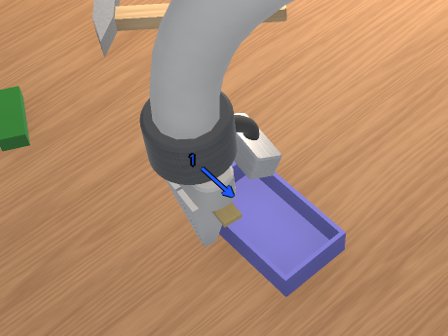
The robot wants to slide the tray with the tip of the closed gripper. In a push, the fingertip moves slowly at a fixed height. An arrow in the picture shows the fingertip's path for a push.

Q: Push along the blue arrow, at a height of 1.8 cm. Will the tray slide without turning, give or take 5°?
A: Yes.
